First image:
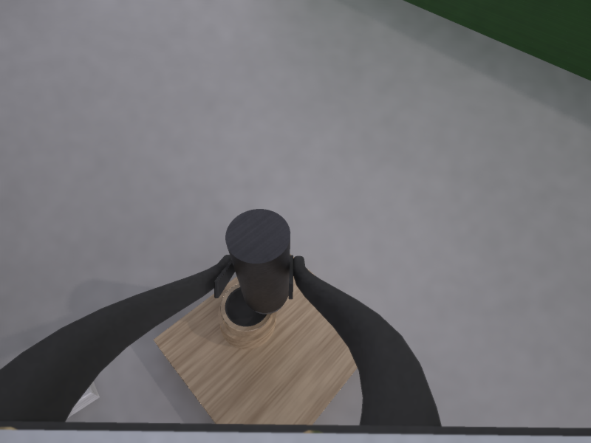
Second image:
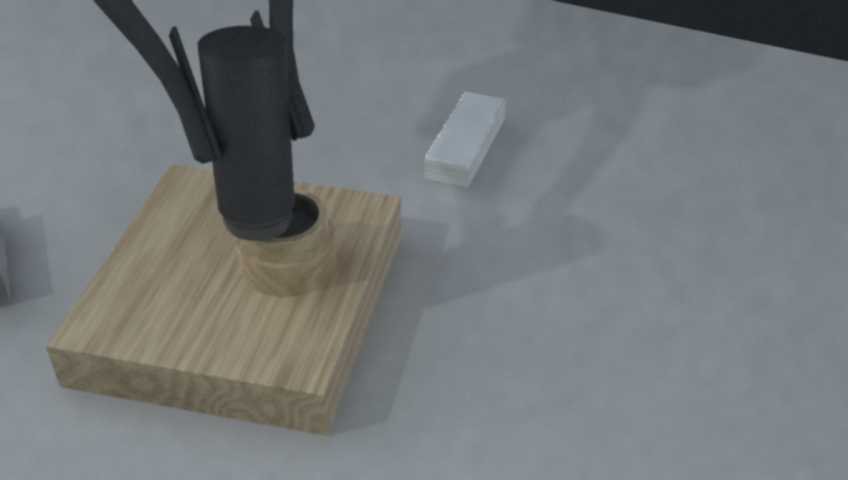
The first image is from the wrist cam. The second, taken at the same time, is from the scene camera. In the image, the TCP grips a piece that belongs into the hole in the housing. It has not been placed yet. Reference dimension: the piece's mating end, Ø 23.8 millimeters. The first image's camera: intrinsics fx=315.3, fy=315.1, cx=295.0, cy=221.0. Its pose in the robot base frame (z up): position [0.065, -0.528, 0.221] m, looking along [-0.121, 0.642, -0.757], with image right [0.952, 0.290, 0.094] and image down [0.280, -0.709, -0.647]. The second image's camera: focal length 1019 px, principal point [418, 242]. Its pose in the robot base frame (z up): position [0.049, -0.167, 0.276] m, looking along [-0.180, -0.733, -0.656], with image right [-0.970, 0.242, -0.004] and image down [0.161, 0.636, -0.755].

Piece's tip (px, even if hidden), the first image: [266, 296]
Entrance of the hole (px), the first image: [247, 305]
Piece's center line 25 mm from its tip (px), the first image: [264, 278]
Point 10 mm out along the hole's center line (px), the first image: [246, 297]
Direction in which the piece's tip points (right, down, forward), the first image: [-0.02, 0.58, 0.82]
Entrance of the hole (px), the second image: [282, 214]
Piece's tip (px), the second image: [258, 224]
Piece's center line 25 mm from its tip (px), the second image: [252, 161]
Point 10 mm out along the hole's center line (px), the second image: [280, 192]
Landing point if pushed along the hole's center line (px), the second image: [259, 232]
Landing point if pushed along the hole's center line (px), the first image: [266, 298]
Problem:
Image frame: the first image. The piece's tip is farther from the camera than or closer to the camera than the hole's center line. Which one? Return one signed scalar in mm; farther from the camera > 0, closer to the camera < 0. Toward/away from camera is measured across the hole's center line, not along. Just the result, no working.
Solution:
3.7
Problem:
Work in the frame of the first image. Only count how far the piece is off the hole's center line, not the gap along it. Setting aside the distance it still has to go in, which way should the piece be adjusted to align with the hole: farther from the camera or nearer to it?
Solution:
Nearer
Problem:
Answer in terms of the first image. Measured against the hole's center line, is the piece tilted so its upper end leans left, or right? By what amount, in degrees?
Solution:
5° left
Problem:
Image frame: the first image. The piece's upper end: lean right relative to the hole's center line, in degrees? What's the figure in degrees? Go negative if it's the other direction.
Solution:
-5
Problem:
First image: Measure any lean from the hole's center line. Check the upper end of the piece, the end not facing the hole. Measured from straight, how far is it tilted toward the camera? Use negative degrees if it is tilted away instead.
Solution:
5°
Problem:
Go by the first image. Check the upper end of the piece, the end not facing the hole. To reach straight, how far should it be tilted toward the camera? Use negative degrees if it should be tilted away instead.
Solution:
-5°
